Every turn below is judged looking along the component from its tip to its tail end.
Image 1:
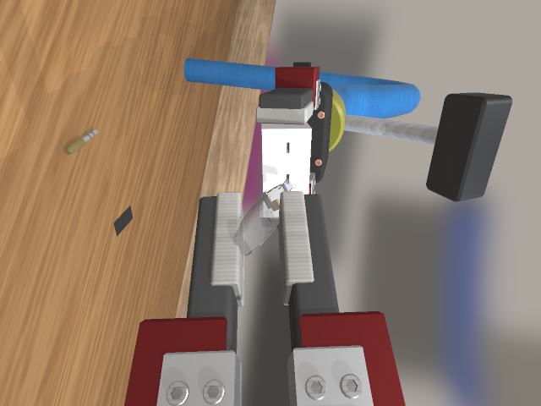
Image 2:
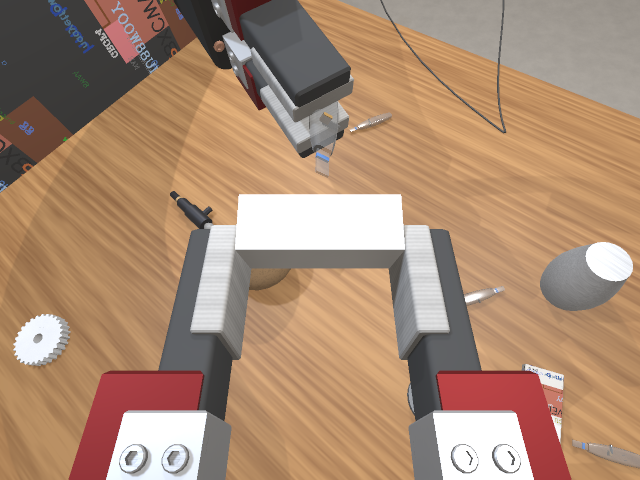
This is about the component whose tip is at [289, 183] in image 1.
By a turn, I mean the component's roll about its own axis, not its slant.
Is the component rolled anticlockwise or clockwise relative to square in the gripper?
Clockwise
